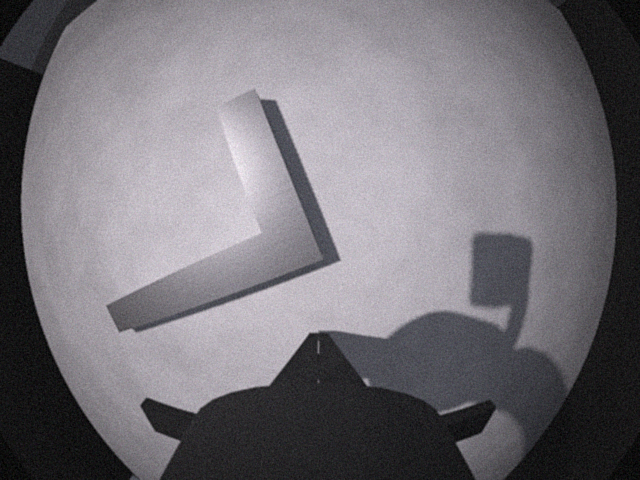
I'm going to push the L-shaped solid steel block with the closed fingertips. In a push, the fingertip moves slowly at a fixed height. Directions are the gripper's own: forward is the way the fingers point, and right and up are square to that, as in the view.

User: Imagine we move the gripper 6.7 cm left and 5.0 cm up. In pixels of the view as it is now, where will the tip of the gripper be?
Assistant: [203, 252]

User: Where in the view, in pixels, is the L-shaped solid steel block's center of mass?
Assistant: [203, 252]

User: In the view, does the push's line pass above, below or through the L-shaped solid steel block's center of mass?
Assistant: Through it

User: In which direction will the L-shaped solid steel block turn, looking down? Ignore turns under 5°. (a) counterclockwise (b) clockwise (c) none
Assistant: c
